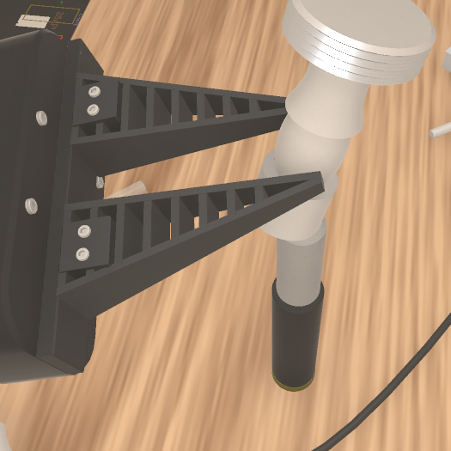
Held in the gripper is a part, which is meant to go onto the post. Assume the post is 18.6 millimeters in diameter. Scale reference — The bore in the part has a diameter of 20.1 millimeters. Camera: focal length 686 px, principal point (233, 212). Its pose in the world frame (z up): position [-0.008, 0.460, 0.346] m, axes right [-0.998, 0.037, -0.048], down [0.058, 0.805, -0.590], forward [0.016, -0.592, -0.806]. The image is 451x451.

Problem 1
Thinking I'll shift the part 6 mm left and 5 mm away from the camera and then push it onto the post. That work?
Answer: Not yet. That move goes the wrong way. Swing the part's top 15° left and 10° toward the camera, pivoting on its lower end. Move the part 6 mm right and 5 mm away from the camera. Then push it straight on.

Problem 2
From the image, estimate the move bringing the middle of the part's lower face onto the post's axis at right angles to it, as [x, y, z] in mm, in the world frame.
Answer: [-7.0, -3.9, 0.0]

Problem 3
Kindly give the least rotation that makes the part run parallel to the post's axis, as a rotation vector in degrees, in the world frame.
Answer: [-8, 16, 0]

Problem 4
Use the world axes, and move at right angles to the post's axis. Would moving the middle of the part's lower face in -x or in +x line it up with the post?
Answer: -x
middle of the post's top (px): (301, 221)
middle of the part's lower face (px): (284, 213)
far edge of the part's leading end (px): (284, 188)
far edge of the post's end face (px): (302, 206)
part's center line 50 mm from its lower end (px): (329, 100)
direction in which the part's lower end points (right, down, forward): [-0.22, 0.69, 0.69]
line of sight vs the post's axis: 35°
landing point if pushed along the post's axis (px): (283, 231)
